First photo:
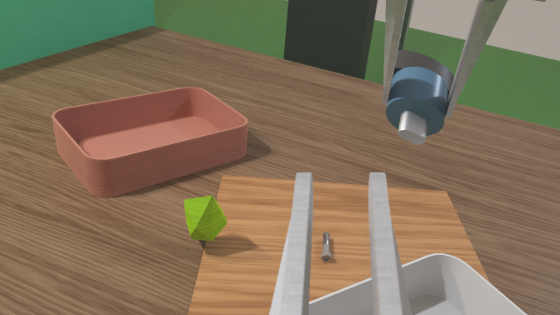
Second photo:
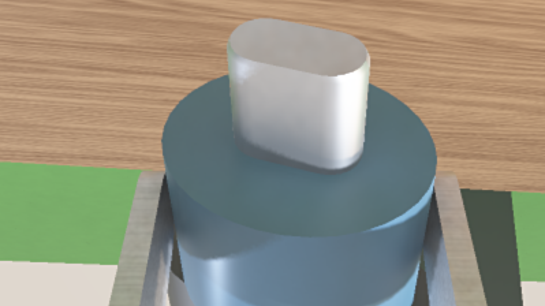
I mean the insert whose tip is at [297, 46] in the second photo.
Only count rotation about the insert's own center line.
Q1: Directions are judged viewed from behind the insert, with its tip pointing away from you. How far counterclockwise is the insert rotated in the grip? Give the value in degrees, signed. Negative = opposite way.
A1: 18
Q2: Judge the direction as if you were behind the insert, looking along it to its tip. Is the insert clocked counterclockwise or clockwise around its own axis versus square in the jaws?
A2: counterclockwise
